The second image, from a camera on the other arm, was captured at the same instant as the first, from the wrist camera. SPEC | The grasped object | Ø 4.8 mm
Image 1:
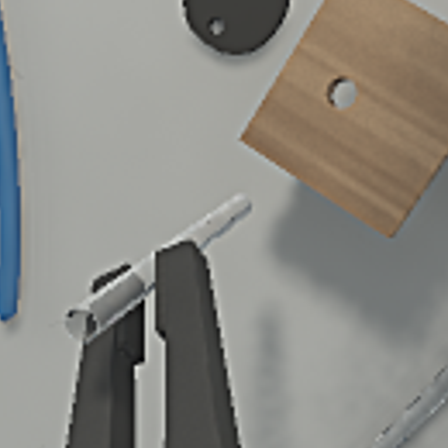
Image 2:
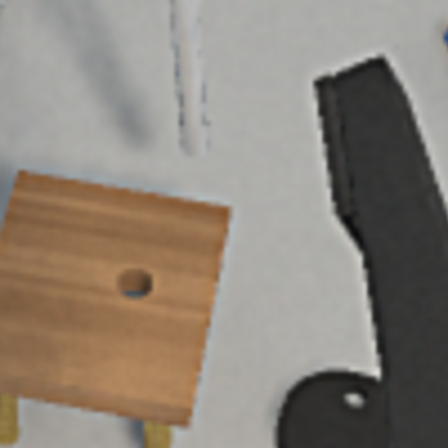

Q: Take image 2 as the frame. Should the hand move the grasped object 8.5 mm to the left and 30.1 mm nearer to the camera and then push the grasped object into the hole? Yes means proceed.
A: No. Swing the grasped object's tail end 7 degrees to the right and 6 degrees nearer to the camera, pivoting on its leading end. Then make that move, and slide it straight in.
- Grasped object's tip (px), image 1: (241, 205)
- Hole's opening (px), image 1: (341, 93)
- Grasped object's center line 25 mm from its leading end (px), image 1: (212, 227)
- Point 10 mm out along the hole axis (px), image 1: (330, 88)
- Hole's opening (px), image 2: (134, 283)
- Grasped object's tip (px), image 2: (195, 147)
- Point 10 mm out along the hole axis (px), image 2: (137, 248)
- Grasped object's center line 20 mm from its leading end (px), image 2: (188, 63)
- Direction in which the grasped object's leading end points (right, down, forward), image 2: [0.11, 0.67, 0.73]
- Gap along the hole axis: 0.5 mm
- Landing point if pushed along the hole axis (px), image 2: (195, 149)
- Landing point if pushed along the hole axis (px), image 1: (242, 205)

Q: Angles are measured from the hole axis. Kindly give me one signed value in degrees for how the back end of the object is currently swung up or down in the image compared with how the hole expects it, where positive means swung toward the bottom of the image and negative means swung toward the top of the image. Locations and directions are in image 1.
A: +9°
